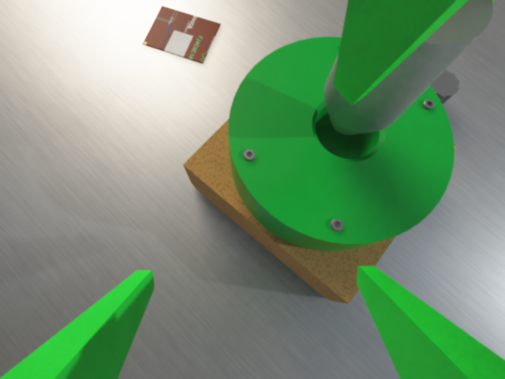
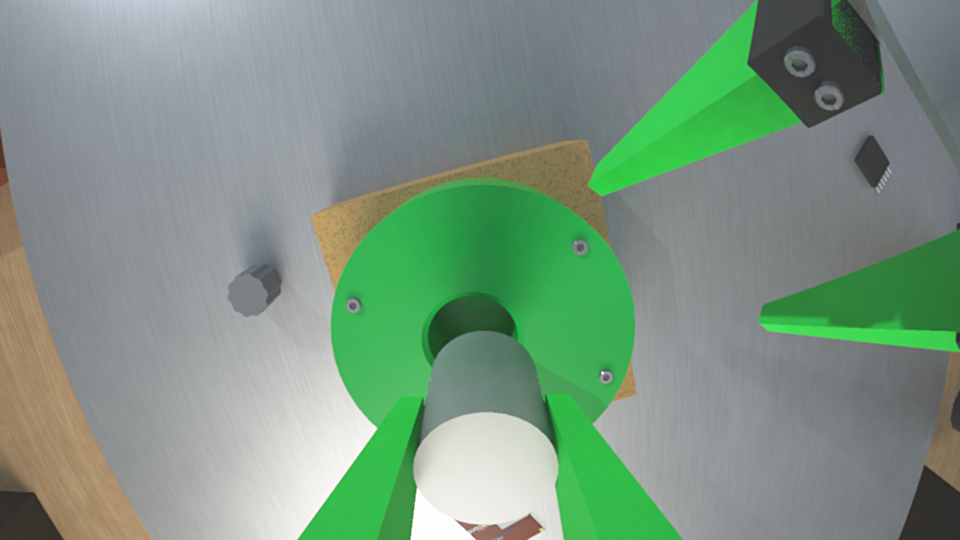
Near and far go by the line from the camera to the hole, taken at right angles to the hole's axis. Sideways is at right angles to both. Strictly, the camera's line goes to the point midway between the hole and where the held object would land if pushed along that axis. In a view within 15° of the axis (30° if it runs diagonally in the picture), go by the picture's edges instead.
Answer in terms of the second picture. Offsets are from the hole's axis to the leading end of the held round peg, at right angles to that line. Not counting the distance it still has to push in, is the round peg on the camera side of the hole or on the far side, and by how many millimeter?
On the far side, 1 mm.

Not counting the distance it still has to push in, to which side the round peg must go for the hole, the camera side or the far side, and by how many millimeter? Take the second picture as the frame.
To the camera side, 1 mm.

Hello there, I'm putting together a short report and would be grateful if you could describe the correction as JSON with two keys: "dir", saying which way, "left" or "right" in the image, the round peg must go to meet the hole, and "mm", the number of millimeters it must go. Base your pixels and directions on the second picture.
{"dir": "left", "mm": 4}

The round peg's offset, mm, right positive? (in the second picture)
4 mm
